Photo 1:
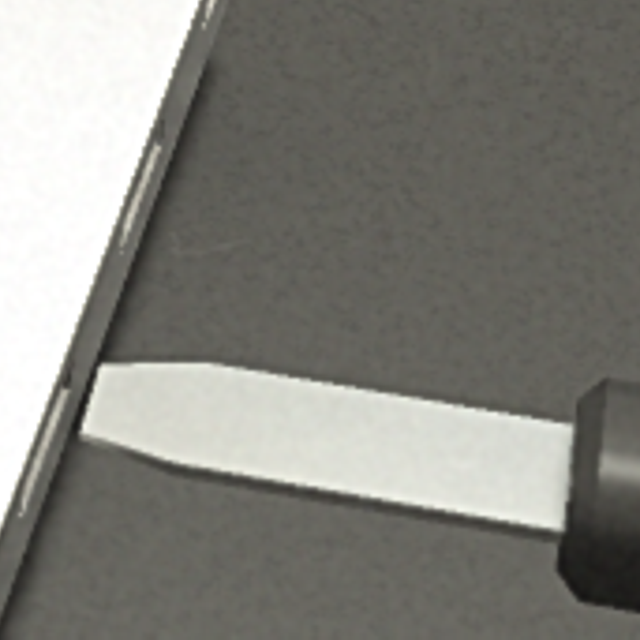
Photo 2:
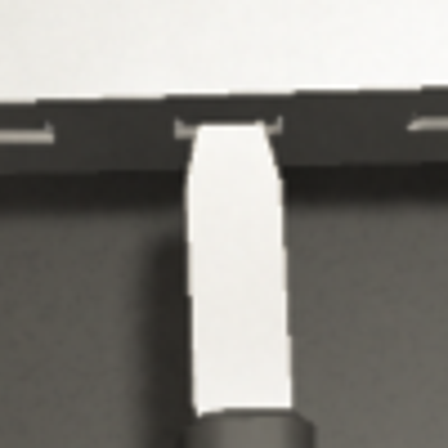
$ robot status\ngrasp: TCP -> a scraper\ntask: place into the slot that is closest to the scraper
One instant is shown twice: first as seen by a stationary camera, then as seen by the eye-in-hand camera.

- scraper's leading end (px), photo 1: [90, 401]
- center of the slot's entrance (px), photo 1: [47, 436]
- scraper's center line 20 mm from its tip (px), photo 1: [334, 443]
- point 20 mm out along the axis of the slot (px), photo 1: [281, 505]
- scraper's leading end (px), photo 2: [230, 127]
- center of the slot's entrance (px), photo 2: [228, 126]
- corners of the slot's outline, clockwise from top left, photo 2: [179, 122], [277, 119], [276, 130], [180, 133]
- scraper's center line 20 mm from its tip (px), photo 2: [237, 278]
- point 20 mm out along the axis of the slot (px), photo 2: [224, 278]
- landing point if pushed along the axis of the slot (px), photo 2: [230, 102]
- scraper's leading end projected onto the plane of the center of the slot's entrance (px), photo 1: [54, 390]

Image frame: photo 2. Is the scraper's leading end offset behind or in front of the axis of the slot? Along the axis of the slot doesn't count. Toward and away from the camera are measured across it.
in front

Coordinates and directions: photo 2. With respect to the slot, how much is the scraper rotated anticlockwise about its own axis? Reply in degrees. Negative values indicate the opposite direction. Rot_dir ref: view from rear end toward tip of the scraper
-5

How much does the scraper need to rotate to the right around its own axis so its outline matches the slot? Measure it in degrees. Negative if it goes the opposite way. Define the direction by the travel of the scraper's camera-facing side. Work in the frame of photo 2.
-5

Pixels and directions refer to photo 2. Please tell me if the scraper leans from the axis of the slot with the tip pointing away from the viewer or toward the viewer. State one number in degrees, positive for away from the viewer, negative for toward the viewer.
5

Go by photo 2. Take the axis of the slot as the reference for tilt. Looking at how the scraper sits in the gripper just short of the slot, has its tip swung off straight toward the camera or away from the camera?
Its tip has swung 5° away from the camera.

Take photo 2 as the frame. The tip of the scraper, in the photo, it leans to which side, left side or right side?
left

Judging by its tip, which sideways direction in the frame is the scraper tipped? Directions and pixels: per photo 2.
Left

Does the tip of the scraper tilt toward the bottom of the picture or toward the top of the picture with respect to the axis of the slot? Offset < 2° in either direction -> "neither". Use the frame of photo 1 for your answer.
down

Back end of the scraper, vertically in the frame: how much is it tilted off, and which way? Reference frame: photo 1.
6°, up
